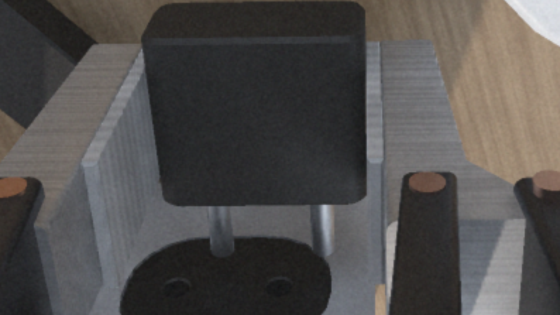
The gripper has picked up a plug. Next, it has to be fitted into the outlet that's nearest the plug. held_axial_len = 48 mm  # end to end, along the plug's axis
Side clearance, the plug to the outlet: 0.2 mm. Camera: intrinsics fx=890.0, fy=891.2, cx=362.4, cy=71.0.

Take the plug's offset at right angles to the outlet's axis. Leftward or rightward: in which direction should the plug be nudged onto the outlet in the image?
Leftward

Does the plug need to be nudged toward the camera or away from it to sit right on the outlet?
Toward it

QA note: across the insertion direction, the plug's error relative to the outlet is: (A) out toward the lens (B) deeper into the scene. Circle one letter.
B
